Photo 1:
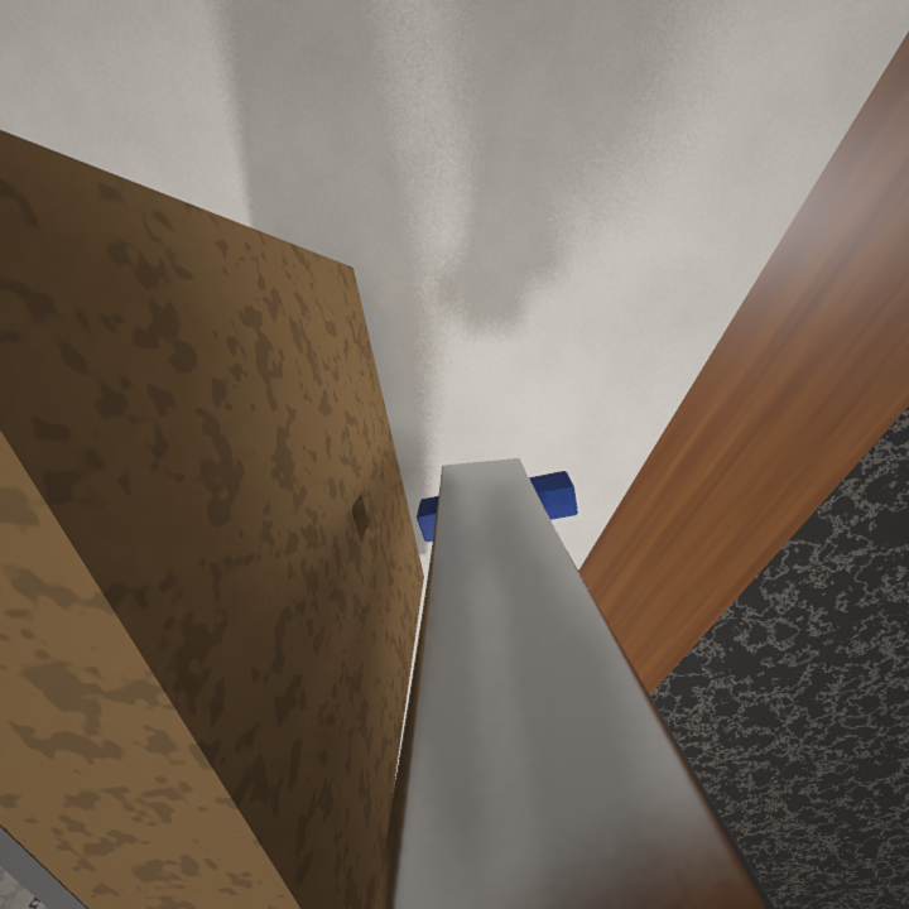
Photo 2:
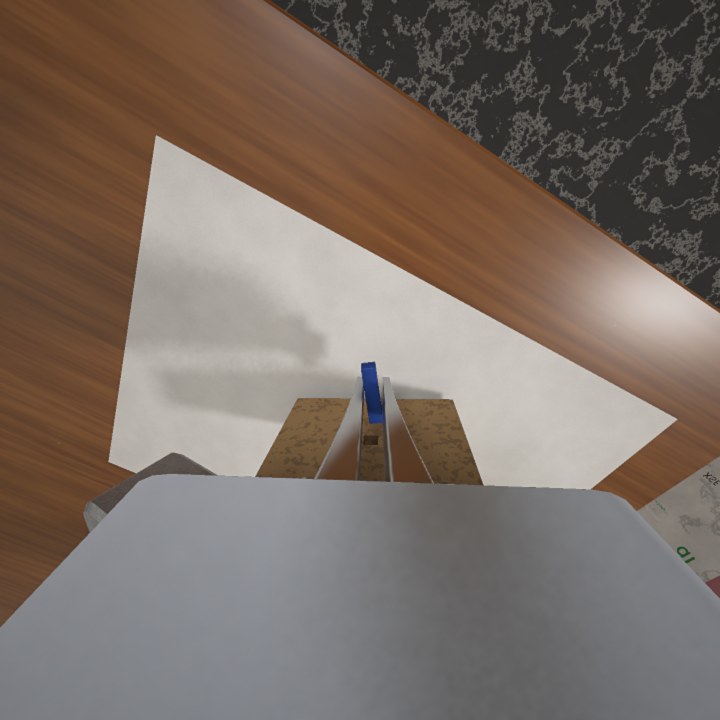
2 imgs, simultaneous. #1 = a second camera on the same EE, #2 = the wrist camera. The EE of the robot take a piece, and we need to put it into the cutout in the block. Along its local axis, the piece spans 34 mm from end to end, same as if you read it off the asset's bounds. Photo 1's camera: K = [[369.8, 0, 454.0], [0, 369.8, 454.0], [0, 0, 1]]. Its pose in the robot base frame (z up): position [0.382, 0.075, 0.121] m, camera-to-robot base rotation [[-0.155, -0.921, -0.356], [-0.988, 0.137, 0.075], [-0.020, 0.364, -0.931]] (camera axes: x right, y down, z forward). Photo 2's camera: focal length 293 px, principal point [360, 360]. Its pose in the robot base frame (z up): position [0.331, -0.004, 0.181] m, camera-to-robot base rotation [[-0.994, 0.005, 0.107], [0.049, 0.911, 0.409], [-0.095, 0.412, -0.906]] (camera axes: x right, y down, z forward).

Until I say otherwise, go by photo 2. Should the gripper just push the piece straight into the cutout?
No. Tilt the piece's rear end 5° right, pivoting on its tip. Turn it 3° clockwise, as seen from its rear end. Shift the piece 3.5 mm left and 0.6 mm closer to the camera. Then guide it straight in.

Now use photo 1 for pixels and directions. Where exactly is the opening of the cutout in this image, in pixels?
[362, 516]

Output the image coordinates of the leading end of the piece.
[422, 520]

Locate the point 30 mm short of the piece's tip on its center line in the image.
[555, 495]

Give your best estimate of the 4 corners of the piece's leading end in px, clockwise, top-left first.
[419, 501], [427, 523], [424, 541], [416, 517]

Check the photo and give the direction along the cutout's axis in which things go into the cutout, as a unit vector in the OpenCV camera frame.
[-0.99, 0.14, 0.08]

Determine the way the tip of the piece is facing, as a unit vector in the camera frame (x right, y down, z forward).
[-0.97, 0.21, 0.14]

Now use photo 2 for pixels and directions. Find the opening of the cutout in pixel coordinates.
[370, 439]

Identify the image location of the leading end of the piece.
[376, 419]

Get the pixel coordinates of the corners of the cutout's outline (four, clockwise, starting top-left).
[363, 434], [378, 435], [377, 444], [362, 444]

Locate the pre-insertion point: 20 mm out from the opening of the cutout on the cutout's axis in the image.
[369, 409]

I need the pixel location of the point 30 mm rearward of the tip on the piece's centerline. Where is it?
[369, 371]

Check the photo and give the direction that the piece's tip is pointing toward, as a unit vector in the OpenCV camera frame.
[0.14, 0.89, 0.43]

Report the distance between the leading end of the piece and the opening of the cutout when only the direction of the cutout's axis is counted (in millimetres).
13.0 mm

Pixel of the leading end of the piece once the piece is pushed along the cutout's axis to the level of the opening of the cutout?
[376, 438]

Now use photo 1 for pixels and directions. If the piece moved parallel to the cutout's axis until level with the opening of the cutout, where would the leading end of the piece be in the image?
[366, 527]
